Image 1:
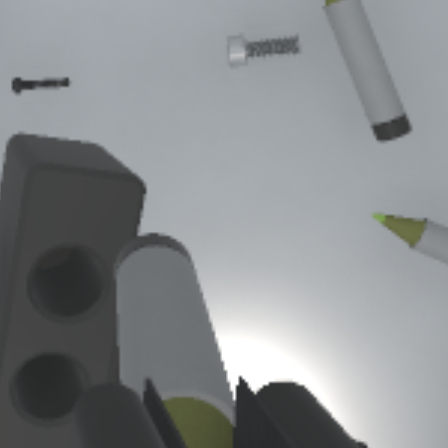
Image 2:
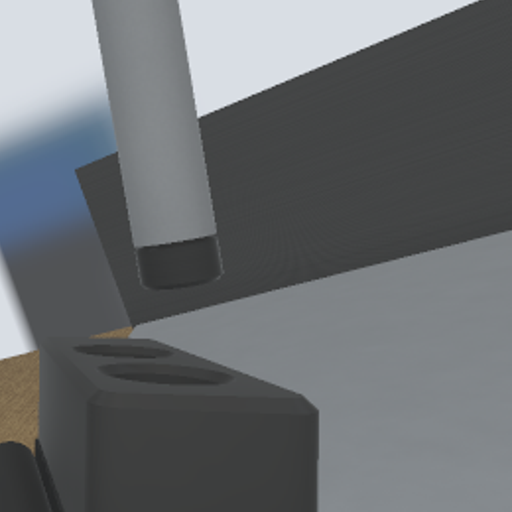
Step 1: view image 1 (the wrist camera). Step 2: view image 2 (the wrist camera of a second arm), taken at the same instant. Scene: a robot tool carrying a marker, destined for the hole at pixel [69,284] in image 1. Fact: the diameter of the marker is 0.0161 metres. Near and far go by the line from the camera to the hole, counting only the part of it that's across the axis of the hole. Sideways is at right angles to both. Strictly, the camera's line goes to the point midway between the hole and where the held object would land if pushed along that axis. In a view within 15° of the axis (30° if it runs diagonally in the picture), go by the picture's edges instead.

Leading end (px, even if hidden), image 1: [153, 268]
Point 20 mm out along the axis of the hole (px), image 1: [85, 315]
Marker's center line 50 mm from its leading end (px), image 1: [172, 376]
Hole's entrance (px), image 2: [121, 350]
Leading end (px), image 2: [181, 283]
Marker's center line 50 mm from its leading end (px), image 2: [141, 43]
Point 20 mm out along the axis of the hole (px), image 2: [123, 247]
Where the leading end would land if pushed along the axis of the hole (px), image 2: [180, 346]
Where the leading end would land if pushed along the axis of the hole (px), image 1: [138, 250]
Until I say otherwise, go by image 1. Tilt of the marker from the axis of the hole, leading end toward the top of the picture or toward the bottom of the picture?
Up
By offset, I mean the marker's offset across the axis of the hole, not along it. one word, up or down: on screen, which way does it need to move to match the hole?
down
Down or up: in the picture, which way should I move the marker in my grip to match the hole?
down
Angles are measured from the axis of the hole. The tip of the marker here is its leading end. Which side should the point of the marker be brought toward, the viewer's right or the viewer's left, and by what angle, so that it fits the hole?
The viewer's left, 12°
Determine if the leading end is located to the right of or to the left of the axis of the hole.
Right
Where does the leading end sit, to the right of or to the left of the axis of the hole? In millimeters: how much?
Right, 16 mm
